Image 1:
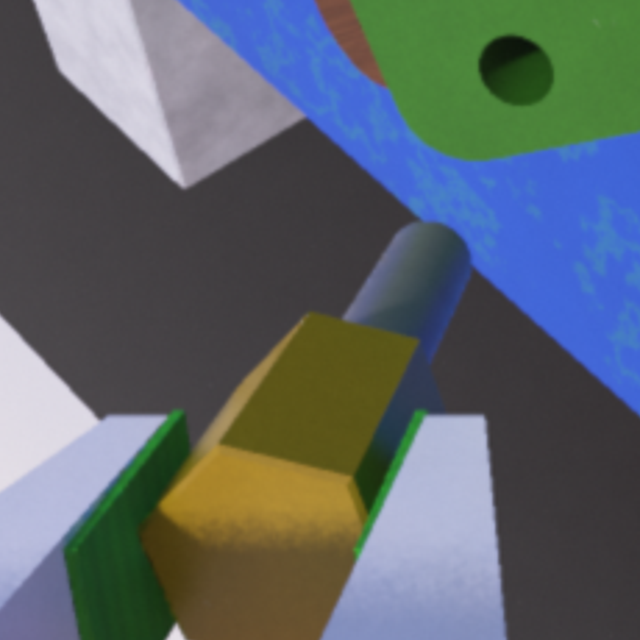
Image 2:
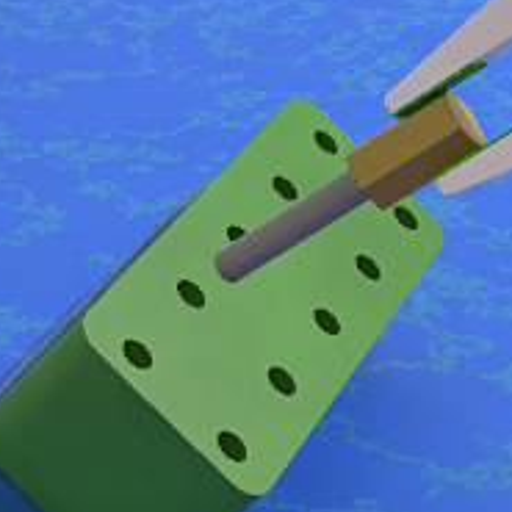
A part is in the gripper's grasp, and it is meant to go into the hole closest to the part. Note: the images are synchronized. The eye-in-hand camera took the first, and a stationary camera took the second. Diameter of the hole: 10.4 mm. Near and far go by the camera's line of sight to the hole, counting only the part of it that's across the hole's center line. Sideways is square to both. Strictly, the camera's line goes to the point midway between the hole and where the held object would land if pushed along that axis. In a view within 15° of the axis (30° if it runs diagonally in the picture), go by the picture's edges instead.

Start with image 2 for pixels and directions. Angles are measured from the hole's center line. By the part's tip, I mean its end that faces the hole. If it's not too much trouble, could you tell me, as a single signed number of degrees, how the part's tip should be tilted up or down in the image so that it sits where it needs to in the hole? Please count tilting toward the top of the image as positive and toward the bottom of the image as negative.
-11°
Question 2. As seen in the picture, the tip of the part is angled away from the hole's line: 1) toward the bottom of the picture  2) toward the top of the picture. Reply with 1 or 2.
2
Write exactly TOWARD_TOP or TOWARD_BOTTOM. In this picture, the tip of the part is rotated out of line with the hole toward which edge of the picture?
TOWARD_TOP
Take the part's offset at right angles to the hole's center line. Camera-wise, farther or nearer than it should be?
Nearer
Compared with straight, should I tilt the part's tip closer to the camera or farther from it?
Farther from the camera.
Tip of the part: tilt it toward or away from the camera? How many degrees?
Away, 14°
